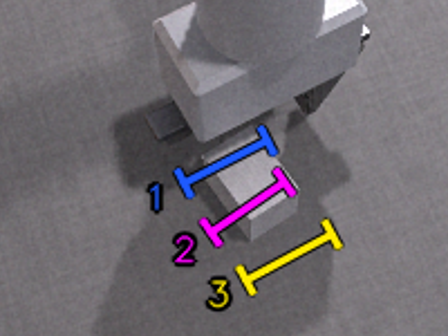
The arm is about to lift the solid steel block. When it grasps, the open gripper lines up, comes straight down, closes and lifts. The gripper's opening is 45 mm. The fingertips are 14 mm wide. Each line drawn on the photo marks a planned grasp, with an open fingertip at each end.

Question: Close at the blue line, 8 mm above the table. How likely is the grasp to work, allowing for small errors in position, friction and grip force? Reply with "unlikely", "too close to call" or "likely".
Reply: likely
